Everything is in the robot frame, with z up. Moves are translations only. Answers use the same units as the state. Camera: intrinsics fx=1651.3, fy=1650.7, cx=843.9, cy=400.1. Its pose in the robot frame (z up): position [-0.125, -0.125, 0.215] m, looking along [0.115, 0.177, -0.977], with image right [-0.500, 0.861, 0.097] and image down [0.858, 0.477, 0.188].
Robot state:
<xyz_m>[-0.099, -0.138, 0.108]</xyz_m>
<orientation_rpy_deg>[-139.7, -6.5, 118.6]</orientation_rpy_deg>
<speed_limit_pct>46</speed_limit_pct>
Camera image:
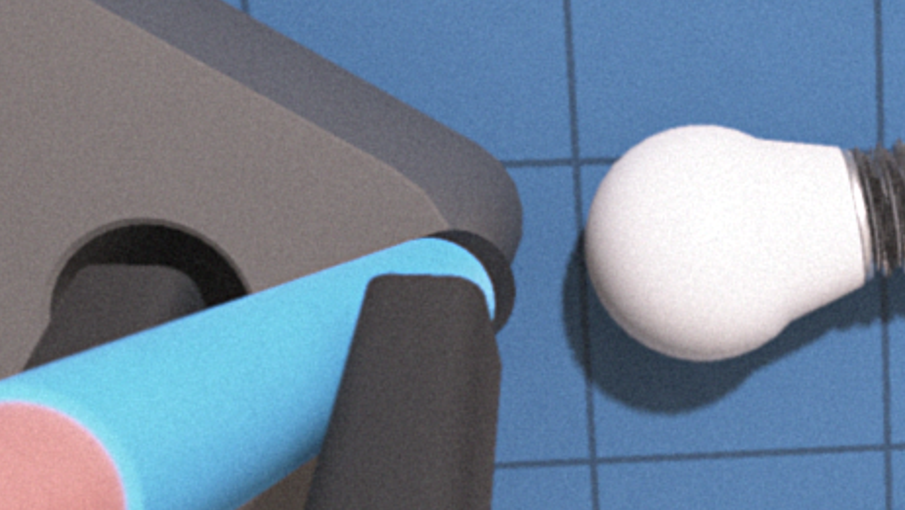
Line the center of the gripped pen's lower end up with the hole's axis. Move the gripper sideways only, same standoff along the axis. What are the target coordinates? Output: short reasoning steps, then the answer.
Now at [-0.099, -0.138, 0.108]
Move by [0.017, -0.022, 0.000]
x: -0.099 + 0.017 = -0.082
y: -0.138 - 0.022 = -0.160
z: 0.108 + 0.000 = 0.108
=> [-0.082, -0.160, 0.108]
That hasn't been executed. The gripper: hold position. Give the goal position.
[-0.099, -0.138, 0.108]
